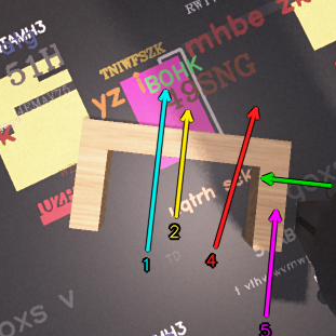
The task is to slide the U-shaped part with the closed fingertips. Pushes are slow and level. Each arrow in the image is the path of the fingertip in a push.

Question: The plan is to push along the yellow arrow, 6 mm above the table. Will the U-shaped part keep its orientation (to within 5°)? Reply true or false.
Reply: true
